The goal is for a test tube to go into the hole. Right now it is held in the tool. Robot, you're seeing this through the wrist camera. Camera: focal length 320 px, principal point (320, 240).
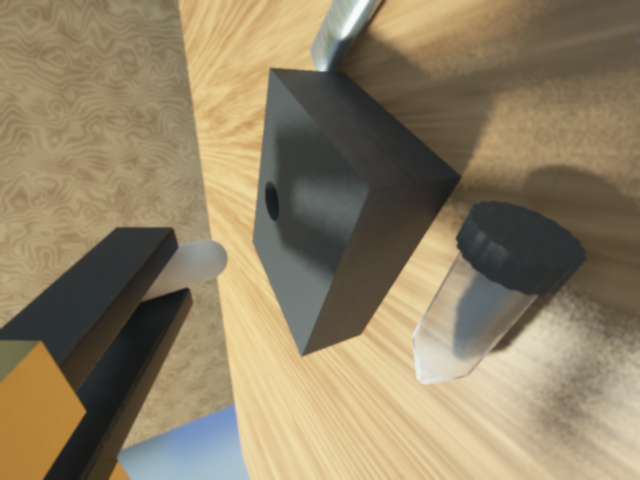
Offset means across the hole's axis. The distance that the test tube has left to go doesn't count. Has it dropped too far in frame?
Yes
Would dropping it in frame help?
No
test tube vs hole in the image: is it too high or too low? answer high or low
low
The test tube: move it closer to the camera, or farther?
Closer
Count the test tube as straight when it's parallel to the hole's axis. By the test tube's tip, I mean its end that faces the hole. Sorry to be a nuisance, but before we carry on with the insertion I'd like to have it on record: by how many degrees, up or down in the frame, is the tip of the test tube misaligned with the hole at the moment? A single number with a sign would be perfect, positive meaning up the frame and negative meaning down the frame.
+6°
